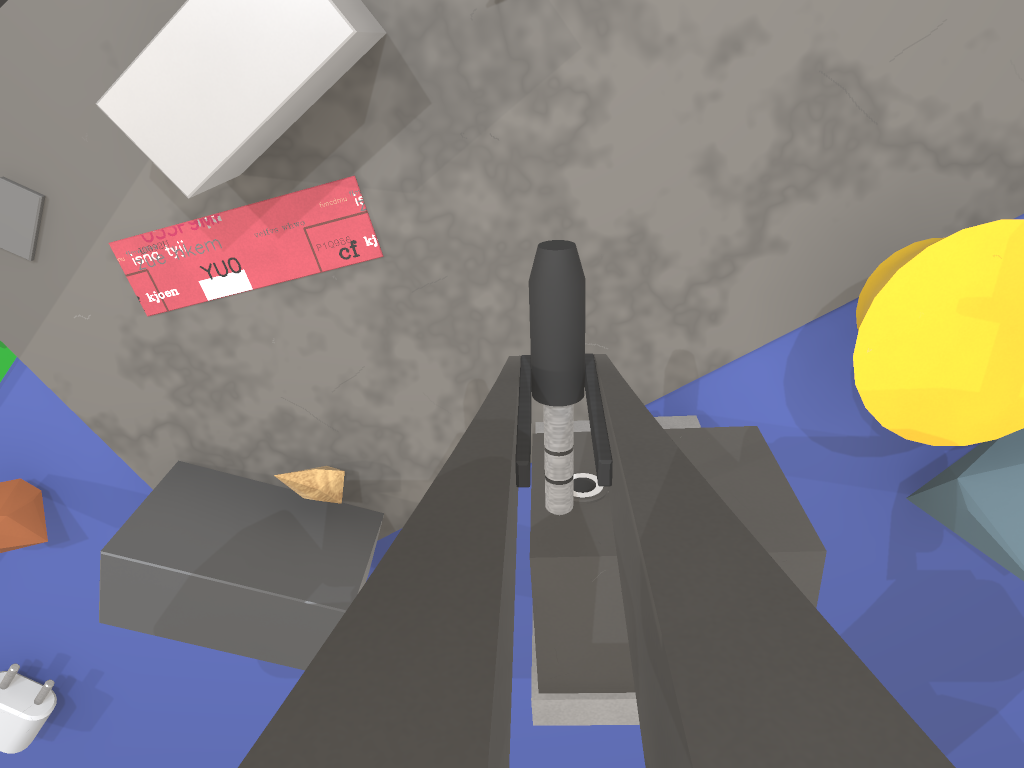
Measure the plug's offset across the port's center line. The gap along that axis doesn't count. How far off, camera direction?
16.3 mm too close to the camera.

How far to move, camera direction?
16.3 mm away from the camera.

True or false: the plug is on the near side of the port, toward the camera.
True

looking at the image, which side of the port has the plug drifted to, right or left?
left
